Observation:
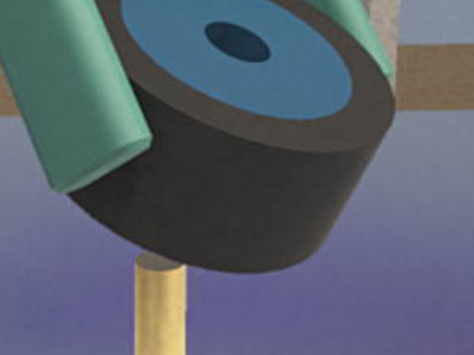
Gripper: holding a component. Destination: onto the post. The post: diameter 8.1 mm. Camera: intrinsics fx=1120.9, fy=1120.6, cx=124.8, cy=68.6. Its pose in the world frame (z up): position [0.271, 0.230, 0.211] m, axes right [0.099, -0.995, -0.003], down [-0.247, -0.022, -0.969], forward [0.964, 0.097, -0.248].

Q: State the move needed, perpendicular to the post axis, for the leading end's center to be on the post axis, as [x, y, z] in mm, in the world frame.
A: [9.0, 3.7, 0.0]
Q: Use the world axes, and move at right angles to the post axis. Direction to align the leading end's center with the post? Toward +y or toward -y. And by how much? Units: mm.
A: +y, 3.7 mm
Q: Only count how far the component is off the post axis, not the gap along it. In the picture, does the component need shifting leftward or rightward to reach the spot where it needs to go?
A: It needs shifting leftward.
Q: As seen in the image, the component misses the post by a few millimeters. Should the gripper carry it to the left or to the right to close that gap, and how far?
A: To the left, 3.2 mm
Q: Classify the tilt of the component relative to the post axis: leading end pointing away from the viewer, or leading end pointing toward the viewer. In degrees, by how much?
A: away, 16.8 degrees
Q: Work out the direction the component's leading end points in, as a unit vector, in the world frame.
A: [0.25, 0.35, -0.90]
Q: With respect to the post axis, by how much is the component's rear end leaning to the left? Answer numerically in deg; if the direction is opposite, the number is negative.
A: -19.9
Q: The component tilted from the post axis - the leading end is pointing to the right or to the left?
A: left
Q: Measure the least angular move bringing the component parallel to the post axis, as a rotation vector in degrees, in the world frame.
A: [-21, 15, 0]
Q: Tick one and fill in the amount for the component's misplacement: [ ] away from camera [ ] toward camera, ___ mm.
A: Toward camera, 9.2 mm
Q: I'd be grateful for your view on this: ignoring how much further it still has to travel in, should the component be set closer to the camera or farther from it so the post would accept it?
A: farther
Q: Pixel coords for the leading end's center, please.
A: (182, 161)
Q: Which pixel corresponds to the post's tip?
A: (160, 260)
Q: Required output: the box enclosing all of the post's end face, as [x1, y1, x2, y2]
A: [134, 250, 185, 271]
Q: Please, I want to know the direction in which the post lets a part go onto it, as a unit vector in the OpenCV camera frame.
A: [0.00, 0.97, 0.25]
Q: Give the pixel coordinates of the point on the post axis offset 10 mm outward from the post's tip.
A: (160, 201)
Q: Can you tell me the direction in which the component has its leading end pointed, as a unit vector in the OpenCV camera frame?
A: [-0.33, 0.80, 0.50]
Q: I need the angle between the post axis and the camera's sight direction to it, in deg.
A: 65.9 degrees
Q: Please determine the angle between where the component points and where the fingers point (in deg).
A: 60.4 degrees
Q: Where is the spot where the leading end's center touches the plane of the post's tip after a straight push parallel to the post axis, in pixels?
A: (180, 286)
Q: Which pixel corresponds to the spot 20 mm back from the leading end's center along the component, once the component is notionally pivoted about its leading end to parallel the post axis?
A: (183, 27)
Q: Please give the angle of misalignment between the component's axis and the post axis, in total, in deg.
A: 25.8 degrees
